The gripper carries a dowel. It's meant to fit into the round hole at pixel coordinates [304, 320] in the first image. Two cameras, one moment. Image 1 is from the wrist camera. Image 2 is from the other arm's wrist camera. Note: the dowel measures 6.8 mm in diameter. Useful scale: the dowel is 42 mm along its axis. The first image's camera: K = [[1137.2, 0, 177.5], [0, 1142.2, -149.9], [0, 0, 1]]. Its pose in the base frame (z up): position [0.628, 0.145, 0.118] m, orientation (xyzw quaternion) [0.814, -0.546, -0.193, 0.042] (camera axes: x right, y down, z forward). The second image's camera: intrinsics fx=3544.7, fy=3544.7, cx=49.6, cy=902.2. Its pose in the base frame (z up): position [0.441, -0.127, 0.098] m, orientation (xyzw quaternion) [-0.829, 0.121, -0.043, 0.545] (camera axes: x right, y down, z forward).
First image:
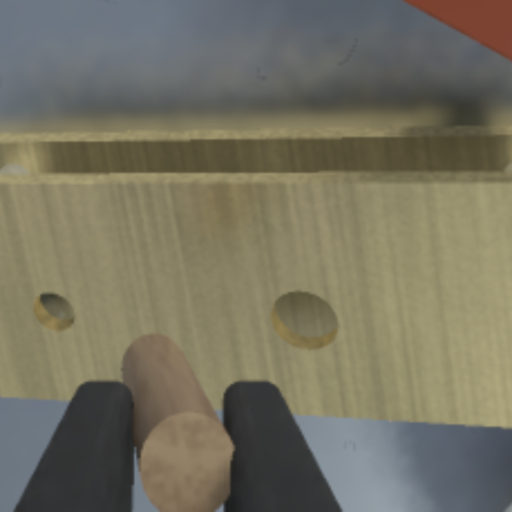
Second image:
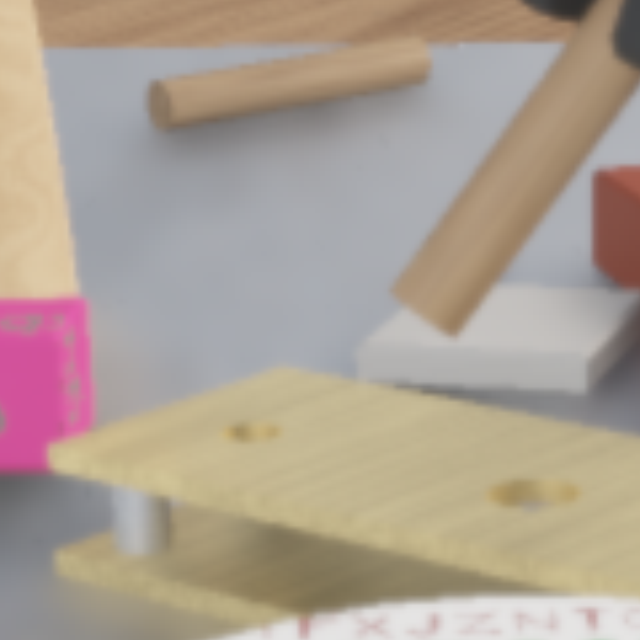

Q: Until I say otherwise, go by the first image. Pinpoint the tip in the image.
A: (153, 368)
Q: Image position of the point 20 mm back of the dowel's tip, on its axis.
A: (166, 405)
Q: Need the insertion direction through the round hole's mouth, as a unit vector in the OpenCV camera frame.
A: [0.27, -0.28, 0.92]
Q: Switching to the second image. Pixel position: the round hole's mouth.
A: (533, 493)
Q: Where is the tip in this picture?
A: (422, 314)
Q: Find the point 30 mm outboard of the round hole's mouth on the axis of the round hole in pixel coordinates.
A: (531, 117)
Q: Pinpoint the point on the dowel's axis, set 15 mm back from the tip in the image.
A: (533, 161)
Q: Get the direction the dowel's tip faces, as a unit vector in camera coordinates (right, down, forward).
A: [-0.57, 0.78, 0.28]
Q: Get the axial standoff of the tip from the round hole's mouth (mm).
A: 12.0
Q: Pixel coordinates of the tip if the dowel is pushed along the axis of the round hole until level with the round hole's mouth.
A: (425, 456)
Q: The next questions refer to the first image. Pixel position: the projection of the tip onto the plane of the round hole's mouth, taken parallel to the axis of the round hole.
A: (183, 295)
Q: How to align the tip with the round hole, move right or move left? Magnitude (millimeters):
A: 13.7 mm right
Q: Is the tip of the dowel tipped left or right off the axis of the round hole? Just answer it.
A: left
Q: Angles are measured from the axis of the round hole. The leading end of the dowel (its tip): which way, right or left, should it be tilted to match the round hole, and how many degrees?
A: Right, 9°
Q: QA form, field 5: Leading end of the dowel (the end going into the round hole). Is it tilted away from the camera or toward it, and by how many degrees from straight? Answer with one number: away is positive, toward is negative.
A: 37°
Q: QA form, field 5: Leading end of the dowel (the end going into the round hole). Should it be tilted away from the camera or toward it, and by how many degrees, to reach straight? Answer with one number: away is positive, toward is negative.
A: -37°
